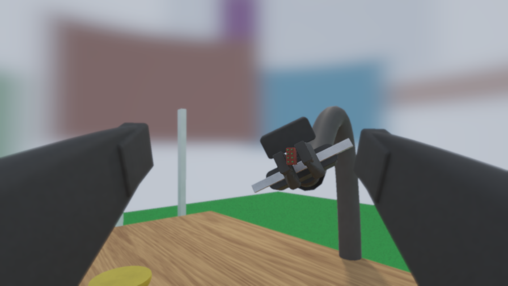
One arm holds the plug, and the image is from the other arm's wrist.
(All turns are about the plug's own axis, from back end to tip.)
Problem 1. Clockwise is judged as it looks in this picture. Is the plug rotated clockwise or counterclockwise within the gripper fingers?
Clockwise
